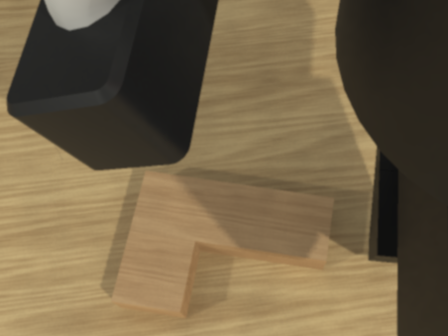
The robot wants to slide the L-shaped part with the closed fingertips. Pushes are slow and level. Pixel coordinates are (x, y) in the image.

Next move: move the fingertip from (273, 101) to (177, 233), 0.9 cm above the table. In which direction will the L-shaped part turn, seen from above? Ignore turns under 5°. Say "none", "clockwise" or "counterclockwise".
counterclockwise
